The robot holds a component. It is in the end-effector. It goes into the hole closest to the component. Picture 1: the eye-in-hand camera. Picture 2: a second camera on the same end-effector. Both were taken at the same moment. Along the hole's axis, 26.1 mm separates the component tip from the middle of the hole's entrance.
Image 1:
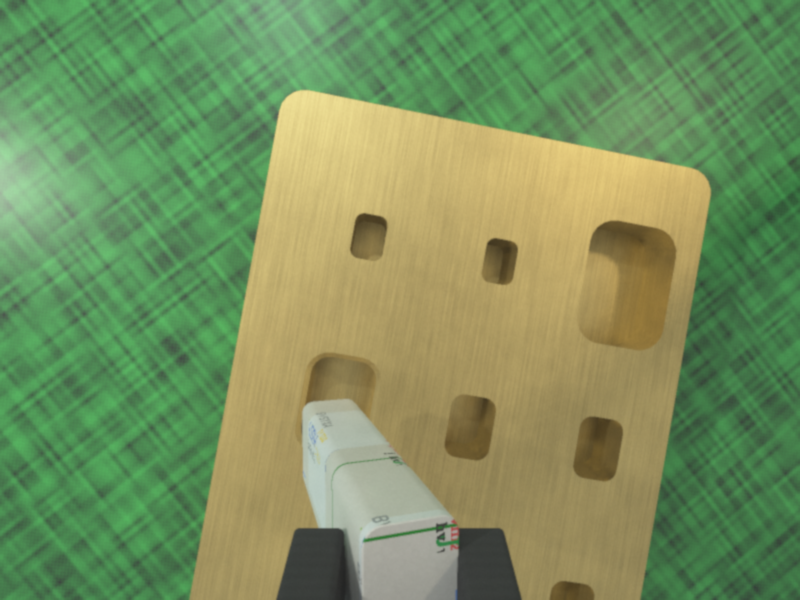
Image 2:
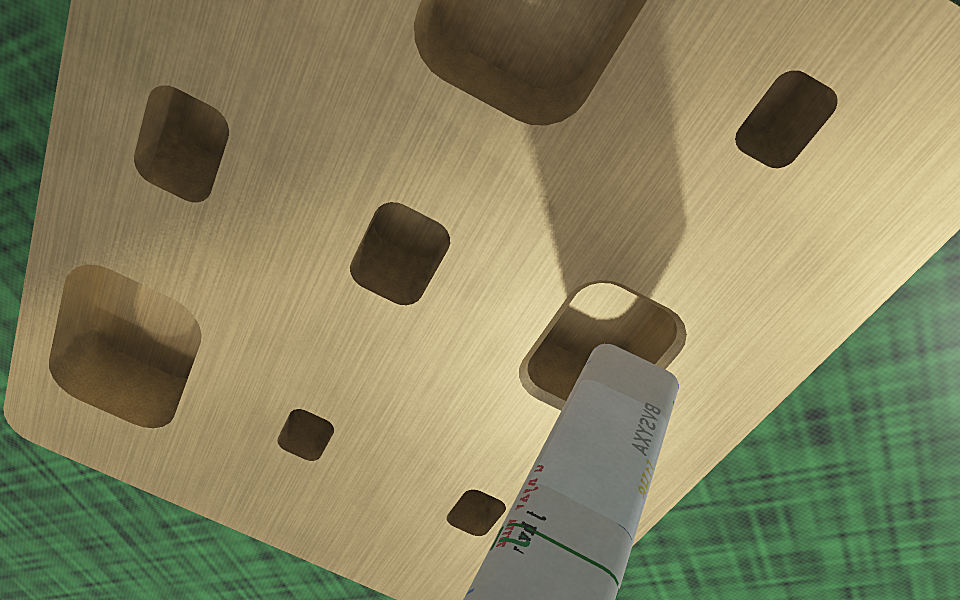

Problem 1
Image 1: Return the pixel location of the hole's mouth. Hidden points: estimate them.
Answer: (338, 405)
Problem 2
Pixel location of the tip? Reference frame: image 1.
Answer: (329, 441)
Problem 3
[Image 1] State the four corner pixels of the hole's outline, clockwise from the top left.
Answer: (313, 354), (379, 365), (362, 456), (297, 445)
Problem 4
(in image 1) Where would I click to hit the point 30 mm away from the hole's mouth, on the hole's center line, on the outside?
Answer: (332, 424)
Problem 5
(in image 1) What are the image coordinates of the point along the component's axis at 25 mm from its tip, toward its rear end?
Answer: (344, 469)
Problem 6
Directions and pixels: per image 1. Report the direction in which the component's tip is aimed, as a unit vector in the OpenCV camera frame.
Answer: [-0.31, -0.05, 0.95]
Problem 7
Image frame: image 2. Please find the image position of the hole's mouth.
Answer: (599, 356)
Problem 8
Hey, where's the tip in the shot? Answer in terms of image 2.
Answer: (614, 410)
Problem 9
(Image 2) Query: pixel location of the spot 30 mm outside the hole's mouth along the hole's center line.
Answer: (597, 442)
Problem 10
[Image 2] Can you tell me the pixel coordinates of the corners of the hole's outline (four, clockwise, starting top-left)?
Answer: (591, 277), (690, 328), (606, 426), (516, 382)
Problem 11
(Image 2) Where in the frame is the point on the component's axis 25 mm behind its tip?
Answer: (584, 482)
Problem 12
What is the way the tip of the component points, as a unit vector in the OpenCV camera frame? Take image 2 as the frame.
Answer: [0.36, -0.41, 0.84]
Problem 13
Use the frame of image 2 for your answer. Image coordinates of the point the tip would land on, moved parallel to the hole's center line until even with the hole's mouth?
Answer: (614, 337)
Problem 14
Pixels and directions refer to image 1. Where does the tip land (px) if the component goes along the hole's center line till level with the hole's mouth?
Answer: (335, 422)
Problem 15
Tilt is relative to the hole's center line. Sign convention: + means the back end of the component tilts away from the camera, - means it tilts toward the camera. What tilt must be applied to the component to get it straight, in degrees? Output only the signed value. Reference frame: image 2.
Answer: +8
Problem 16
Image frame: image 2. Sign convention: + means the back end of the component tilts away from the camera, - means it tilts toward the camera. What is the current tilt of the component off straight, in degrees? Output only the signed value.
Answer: -8
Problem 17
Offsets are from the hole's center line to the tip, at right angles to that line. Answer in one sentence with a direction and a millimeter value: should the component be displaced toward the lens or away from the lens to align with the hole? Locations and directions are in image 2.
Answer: It should be displaced 5.8 mm away from the lens.
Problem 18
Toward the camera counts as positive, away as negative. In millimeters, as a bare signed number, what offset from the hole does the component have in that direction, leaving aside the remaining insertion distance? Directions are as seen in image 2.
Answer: 5.8
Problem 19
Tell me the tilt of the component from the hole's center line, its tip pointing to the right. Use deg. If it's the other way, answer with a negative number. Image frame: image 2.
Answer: 13
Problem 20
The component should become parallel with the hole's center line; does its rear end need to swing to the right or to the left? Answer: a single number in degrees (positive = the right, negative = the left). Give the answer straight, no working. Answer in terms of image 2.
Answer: 13
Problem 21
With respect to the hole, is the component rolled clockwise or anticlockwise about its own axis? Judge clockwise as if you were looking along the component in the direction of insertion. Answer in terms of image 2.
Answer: anticlockwise
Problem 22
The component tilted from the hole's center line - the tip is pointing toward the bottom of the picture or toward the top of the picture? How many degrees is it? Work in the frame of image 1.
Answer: up, 3 degrees
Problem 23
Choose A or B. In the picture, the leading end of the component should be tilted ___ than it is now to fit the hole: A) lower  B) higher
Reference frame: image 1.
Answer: A
